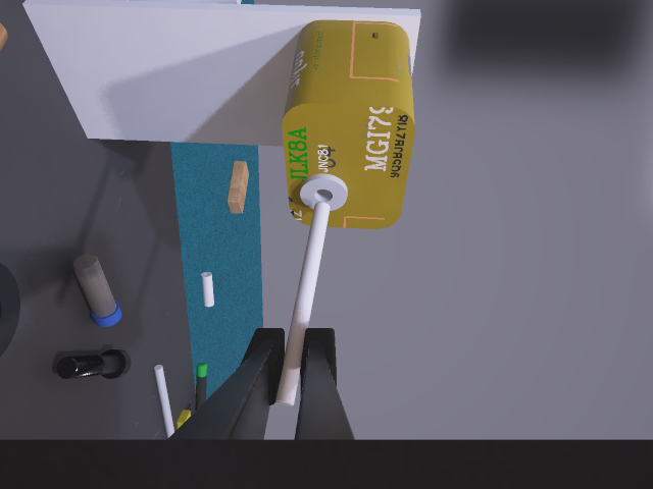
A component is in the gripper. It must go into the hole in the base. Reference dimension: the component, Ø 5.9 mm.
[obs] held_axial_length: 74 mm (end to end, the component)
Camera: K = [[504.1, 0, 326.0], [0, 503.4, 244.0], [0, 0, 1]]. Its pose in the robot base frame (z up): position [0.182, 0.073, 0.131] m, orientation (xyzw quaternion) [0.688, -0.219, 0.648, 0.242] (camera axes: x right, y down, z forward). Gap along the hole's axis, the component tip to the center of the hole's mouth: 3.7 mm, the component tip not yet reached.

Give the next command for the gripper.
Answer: Swing the component's tail end 5° to the right and 10° nearer to the camera, pivoting on its tip. Move the component 1.5 mm nearer to the camera. Then push it straight in.
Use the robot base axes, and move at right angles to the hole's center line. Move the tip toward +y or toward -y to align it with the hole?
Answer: +y
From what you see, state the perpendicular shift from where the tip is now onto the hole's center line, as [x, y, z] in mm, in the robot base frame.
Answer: [-0.4, 1.4, 0.1]
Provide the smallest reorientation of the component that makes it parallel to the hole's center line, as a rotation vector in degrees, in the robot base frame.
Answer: [-1, 5, -9]
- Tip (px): x=322, y=205
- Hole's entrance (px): x=323, y=195
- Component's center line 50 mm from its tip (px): x=298, y=331
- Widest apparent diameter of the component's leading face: 13 px
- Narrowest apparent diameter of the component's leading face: 7 px
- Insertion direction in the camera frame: [0.07, -0.79, 0.61]
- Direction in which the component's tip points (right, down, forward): [0.16, -0.87, 0.47]
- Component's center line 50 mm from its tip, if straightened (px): x=311, y=322
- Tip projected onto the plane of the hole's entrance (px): x=323, y=198
